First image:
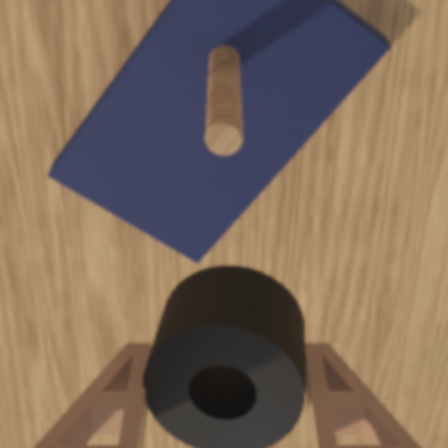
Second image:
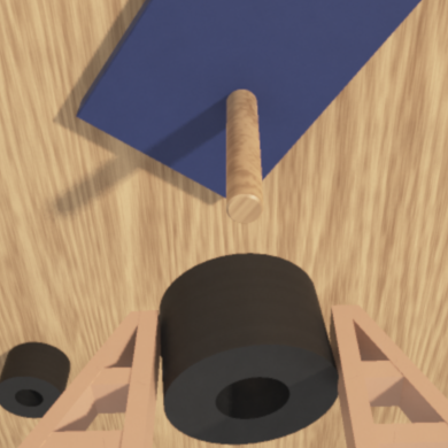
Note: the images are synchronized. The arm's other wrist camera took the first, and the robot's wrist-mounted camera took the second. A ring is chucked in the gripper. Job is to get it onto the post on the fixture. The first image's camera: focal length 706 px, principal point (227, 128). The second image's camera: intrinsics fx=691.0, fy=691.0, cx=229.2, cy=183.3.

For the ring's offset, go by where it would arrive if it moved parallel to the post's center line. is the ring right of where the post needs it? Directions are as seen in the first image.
yes

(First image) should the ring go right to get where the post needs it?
no

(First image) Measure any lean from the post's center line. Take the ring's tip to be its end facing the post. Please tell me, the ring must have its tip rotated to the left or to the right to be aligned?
To the left.

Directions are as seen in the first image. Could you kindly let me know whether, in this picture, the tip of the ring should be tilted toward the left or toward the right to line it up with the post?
The tip should be tilted toward the left.

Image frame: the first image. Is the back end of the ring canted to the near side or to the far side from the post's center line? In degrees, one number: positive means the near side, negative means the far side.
+5

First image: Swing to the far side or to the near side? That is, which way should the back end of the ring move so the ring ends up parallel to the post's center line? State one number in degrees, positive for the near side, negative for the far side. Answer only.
-5

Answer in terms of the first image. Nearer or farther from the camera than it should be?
farther

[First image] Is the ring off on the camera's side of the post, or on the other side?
the other side

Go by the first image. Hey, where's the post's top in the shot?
(224, 139)

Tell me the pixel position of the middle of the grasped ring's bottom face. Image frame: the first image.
(233, 325)

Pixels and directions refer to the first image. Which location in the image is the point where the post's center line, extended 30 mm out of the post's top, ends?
(224, 209)

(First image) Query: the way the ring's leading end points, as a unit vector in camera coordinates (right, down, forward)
[0.11, -0.37, 0.92]

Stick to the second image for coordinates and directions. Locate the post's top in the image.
(244, 210)

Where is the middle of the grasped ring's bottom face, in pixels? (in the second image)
(238, 306)

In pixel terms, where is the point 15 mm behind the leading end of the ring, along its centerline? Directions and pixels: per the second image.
(250, 381)

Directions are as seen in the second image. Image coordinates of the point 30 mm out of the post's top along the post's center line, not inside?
(247, 301)

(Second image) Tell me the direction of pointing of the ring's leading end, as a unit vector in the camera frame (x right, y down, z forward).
[-0.12, -0.65, 0.75]

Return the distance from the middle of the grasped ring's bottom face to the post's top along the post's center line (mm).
46.3 mm

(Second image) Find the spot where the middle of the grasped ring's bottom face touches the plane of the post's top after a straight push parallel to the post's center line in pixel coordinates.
(235, 156)

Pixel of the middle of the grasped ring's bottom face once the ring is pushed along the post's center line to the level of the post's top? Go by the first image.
(231, 194)

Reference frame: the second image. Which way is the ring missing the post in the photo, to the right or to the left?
It's missing it to the left.
